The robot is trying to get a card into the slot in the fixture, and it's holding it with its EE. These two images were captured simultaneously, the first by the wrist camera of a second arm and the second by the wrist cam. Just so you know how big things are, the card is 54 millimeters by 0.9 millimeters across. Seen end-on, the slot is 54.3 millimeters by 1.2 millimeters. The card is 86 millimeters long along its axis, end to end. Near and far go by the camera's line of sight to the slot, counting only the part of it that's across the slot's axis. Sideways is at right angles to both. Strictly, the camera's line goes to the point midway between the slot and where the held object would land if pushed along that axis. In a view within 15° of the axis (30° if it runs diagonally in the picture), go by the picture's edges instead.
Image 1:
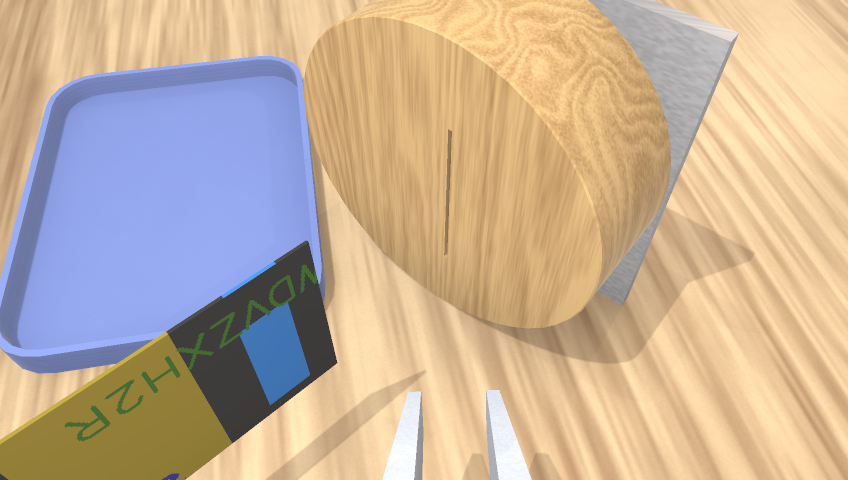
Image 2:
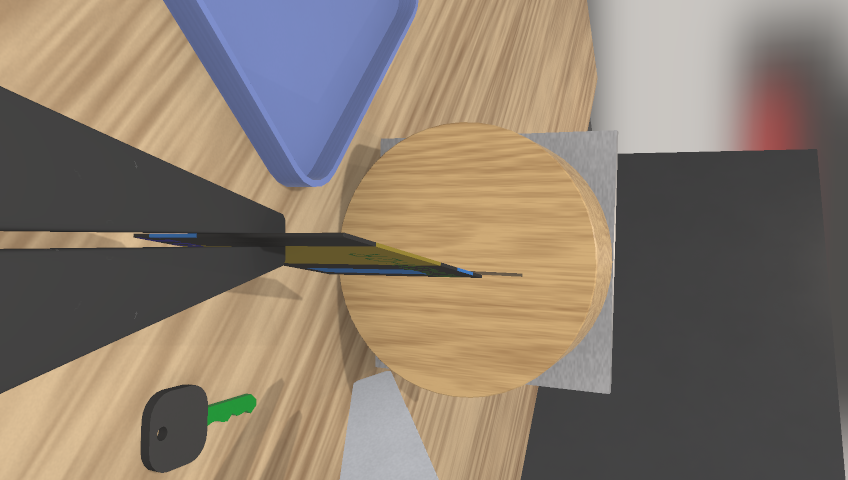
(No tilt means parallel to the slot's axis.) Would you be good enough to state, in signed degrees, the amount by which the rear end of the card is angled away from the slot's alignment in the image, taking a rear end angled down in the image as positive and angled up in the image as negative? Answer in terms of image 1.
-7°
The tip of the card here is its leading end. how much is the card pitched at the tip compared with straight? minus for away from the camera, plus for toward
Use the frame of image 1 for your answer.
+4°
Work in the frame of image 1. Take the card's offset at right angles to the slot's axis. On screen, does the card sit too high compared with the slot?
Yes
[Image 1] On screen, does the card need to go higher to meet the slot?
No
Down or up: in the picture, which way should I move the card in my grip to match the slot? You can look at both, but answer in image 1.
down
